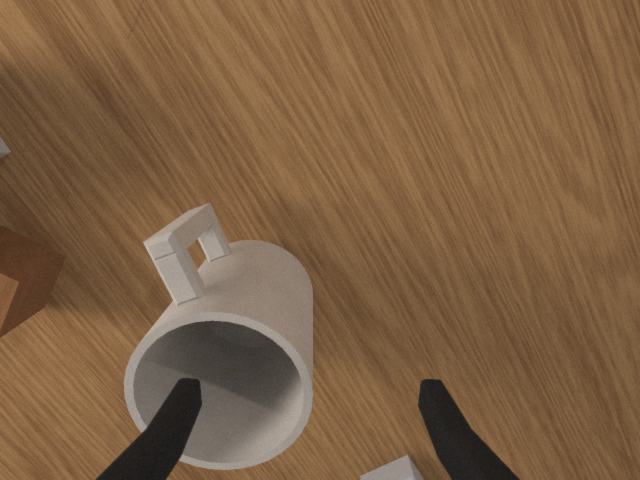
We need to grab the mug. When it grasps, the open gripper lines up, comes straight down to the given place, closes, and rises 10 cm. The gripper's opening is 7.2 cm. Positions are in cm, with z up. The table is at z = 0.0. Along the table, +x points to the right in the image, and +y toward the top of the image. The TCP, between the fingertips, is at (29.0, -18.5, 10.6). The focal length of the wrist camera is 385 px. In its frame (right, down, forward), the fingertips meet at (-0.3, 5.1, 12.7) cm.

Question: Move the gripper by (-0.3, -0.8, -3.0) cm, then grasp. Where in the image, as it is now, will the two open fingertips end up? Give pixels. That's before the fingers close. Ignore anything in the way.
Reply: (215, 360) and (390, 361)

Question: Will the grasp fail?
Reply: No.

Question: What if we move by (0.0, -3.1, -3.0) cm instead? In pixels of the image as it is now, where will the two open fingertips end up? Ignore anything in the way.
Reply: (228, 407) and (396, 408)

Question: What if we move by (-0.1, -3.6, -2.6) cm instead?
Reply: (224, 424) and (395, 425)

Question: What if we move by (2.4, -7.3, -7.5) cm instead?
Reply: (291, 412) and (417, 413)

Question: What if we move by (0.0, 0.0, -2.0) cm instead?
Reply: (215, 358) and (405, 359)

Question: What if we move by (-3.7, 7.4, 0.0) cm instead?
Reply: (38, 166) and (303, 170)

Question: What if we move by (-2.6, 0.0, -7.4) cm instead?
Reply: (189, 296) and (330, 298)
